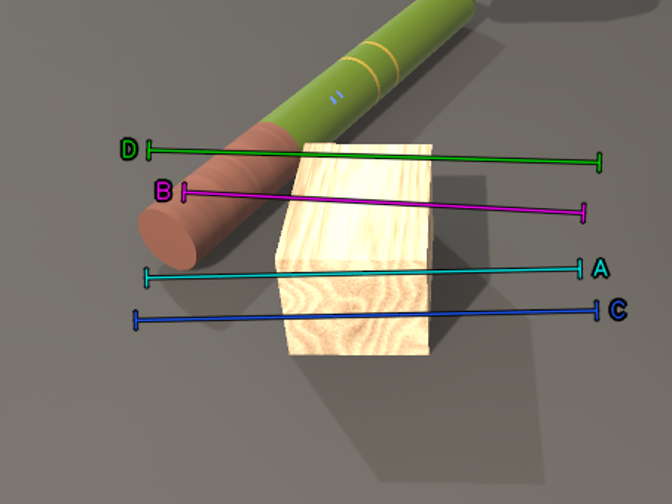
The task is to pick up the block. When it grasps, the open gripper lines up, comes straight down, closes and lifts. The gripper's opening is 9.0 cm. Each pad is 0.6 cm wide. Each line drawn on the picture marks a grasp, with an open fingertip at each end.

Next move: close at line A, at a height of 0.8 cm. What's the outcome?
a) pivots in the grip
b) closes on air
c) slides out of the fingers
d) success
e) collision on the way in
d
